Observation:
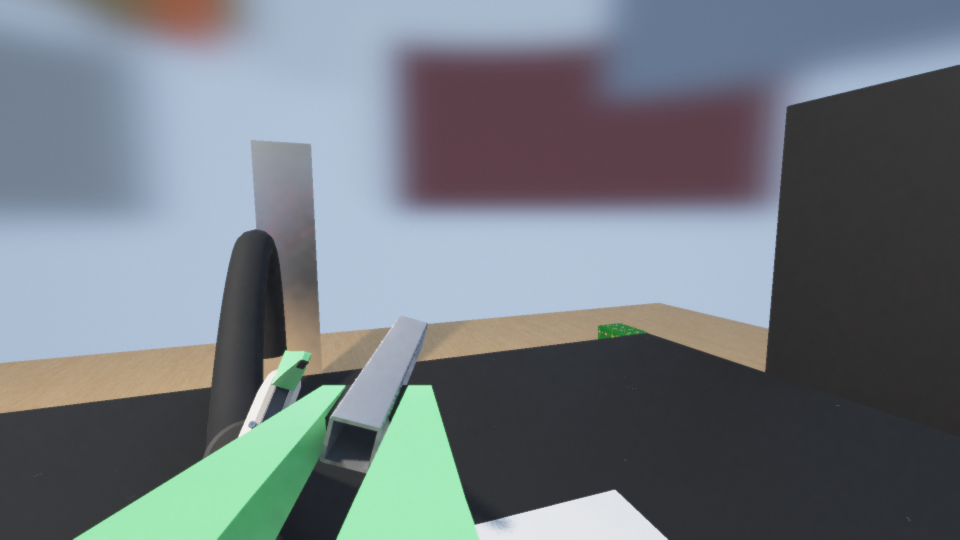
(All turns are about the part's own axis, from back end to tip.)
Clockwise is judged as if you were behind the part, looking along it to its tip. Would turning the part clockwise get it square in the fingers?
No

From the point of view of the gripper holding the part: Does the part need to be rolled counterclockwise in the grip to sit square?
Yes

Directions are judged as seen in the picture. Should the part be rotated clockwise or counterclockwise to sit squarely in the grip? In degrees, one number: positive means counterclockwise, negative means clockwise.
16

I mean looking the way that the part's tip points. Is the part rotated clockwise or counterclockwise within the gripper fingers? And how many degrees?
Clockwise, 16 degrees
